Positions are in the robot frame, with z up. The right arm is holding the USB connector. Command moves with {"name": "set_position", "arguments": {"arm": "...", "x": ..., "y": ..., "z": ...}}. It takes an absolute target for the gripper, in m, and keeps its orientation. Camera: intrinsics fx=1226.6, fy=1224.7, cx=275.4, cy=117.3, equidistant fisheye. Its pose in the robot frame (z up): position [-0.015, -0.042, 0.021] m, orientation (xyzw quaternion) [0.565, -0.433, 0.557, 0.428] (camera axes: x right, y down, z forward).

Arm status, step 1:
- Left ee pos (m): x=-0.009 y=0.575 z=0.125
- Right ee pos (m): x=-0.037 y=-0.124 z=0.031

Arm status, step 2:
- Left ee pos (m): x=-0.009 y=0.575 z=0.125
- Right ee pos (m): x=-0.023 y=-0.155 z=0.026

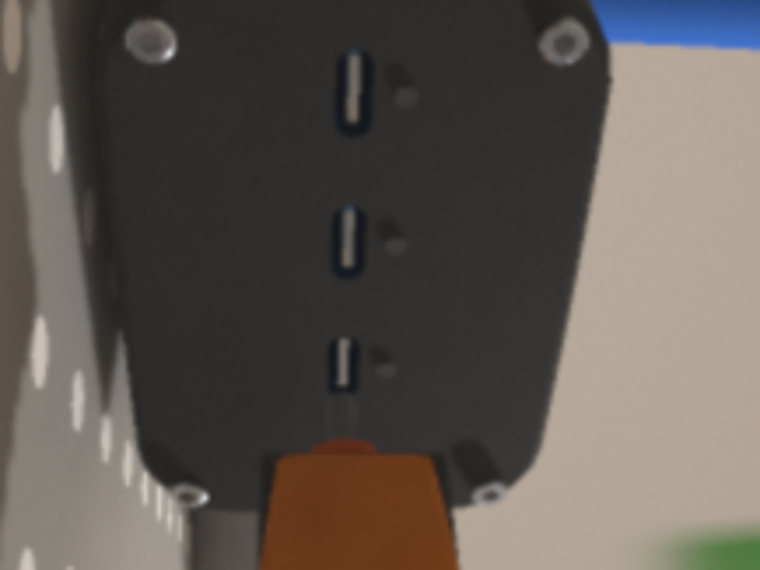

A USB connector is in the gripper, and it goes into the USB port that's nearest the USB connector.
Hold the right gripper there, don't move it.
{"name": "set_position", "arguments": {"arm": "right", "x": -0.023, "y": -0.155, "z": 0.026}}
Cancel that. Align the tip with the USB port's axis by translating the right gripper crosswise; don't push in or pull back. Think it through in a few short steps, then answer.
Now at x=-0.023 y=-0.155 z=0.026
Move by x=0.000 y=0.000 z=0.001
x: -0.023 + 0.000 = -0.023
y: -0.155 + 0.000 = -0.155
z: 0.026 + 0.001 = 0.027
Final answer: {"name": "set_position", "arguments": {"arm": "right", "x": -0.023, "y": -0.155, "z": 0.027}}
